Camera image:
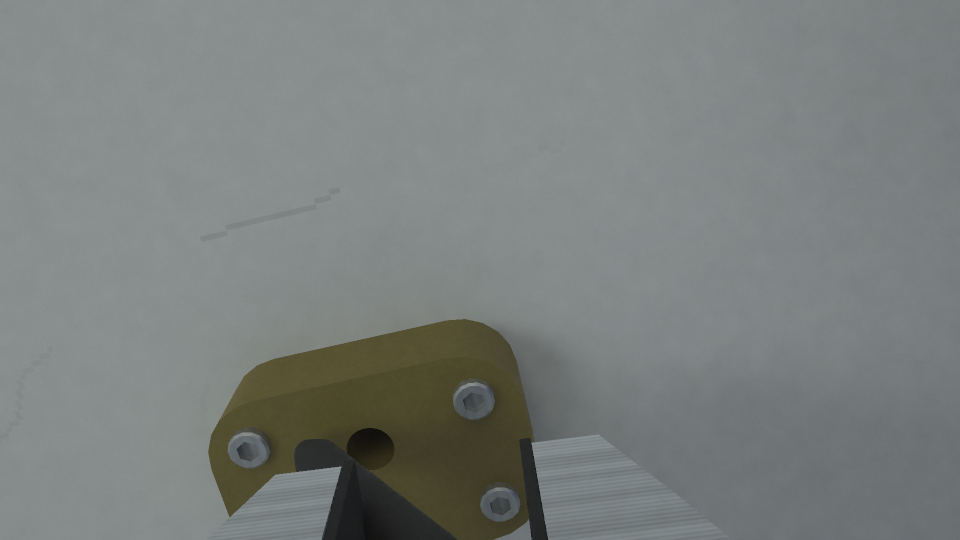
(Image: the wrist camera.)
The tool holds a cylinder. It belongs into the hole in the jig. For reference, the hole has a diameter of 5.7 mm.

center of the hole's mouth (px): x=370, y=449
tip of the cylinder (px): x=306, y=452
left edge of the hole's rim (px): x=347, y=444
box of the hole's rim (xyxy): [346, 428, 394, 470]
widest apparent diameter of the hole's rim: 48 px
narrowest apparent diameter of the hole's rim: 42 px
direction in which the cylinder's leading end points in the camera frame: [-0.56, -0.16, 0.82]
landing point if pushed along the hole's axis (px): x=310, y=440
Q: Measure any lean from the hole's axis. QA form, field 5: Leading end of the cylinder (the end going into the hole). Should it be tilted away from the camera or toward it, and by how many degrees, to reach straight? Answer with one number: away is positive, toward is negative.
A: -16°
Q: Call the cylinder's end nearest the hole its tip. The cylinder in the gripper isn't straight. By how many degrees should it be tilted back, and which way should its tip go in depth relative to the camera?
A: 16°, tip toward the camera
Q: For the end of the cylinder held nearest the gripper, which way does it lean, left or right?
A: right
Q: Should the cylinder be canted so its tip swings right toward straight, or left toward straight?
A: Right
